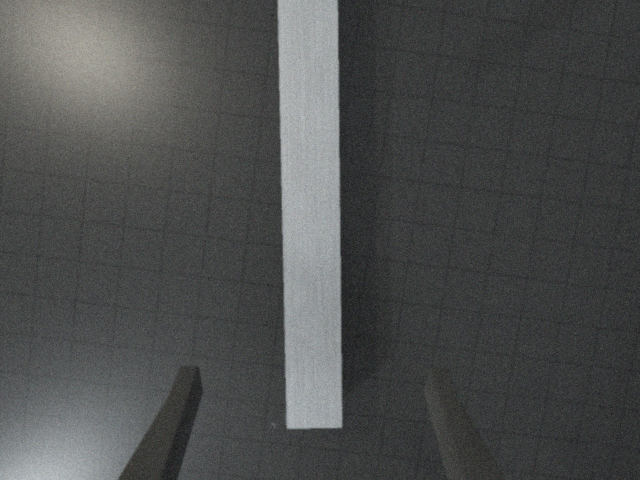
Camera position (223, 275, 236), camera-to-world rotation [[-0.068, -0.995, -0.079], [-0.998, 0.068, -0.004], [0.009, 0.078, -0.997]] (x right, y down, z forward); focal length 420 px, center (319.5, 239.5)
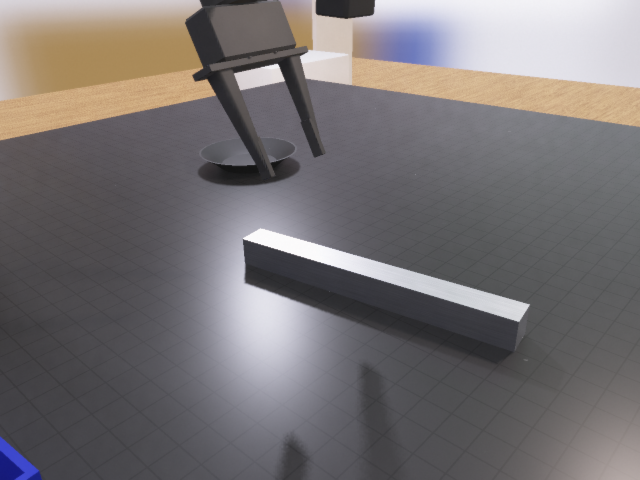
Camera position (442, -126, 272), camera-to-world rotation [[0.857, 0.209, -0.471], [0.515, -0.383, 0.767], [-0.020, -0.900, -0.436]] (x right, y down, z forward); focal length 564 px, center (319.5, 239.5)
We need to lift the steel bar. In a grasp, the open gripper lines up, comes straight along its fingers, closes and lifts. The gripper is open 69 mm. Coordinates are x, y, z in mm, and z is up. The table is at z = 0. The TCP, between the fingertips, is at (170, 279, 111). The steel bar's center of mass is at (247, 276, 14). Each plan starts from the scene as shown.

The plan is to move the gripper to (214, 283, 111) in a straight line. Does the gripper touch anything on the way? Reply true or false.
false

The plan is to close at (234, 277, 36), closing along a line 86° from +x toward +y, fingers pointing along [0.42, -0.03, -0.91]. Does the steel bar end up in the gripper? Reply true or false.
false

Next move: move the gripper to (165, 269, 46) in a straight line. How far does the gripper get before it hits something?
All the way
